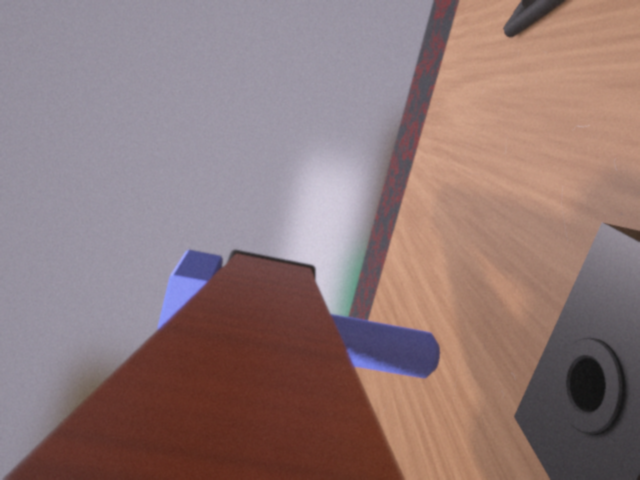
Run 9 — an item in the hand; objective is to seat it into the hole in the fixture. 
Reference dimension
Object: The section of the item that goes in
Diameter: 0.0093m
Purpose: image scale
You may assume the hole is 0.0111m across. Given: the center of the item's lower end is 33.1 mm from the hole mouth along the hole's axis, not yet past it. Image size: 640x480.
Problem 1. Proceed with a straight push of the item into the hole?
Yes. It's lined up and straight, so guide it straight in.
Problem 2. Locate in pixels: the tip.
(434, 356)
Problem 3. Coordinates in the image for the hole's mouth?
(584, 384)
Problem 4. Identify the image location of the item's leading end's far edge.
(428, 355)
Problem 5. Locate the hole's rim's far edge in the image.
(567, 381)
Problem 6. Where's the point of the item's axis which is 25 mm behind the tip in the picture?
(313, 334)
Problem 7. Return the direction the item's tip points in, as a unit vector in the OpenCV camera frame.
[0.98, 0.20, 0.10]
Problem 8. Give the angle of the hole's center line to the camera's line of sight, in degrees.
53°
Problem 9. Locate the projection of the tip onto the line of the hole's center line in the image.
(433, 356)
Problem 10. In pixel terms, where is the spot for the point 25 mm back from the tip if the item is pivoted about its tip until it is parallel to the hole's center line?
(313, 334)
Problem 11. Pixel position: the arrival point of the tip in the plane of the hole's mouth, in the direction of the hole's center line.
(585, 384)
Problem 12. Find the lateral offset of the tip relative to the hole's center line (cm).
0.02 cm
